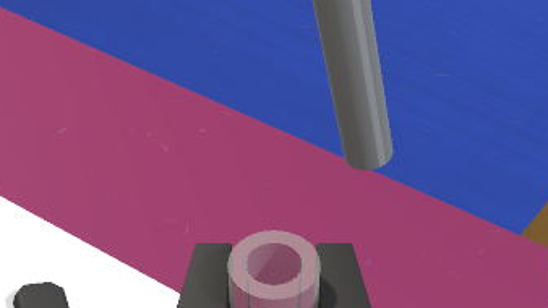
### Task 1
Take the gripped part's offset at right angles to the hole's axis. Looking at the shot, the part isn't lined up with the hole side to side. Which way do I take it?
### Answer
Left
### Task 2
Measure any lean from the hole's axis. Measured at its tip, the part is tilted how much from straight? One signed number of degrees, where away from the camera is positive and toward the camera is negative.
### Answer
+2°
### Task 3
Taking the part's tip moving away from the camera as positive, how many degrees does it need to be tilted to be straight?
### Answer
-2°
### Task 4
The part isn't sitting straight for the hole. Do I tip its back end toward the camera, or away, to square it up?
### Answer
Away
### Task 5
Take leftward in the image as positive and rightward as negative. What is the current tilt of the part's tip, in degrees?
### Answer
-12°
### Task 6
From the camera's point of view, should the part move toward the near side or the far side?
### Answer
Toward the near side.
